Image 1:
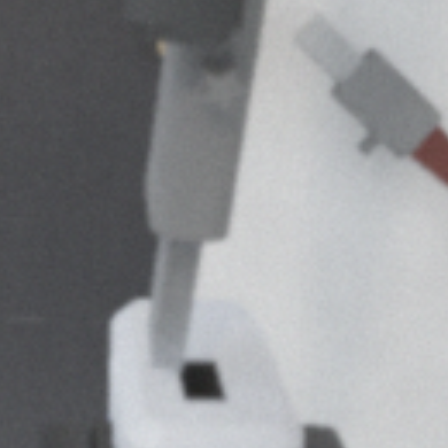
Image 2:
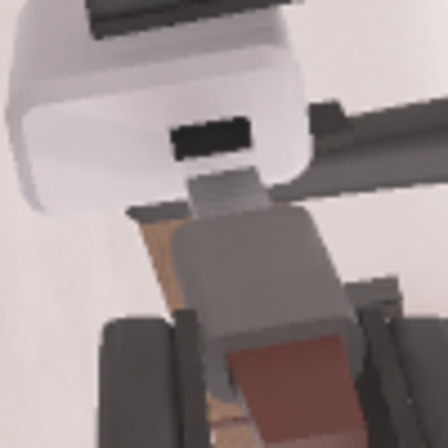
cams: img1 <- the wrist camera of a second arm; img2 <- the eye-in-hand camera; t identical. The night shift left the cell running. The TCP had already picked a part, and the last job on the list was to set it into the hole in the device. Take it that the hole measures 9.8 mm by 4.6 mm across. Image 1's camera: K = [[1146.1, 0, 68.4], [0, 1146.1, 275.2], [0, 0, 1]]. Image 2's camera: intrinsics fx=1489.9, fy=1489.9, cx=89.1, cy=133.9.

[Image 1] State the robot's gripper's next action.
Tilt the part's back end 5.1° to the left and 3.7° further from the camera, pivoting on its leading end. Shift the part 4.2 mm to the right and 0.9 mm further from the camera. Then slide it straight in.
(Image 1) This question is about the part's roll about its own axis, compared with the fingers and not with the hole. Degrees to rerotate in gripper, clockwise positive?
+8.7°
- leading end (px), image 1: (163, 349)
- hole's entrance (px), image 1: (200, 380)
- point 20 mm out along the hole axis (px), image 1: (211, 209)
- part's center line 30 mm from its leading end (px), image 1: (204, 84)
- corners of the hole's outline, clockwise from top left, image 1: (175, 360), (215, 360), (227, 402), (184, 401)
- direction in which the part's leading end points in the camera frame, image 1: [-0.09, 0.89, 0.45]
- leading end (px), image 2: (221, 184)
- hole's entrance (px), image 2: (211, 138)
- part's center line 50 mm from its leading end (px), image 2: (299, 403)
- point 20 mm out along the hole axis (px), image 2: (224, 220)
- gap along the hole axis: 3.9 mm
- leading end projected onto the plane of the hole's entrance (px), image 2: (219, 168)
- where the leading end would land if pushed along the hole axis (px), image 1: (162, 381)
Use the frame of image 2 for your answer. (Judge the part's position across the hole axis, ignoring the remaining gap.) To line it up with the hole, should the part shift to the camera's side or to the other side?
the camera's side
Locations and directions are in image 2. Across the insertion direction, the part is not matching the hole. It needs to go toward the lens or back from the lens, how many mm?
Toward the lens, 4.3 mm.
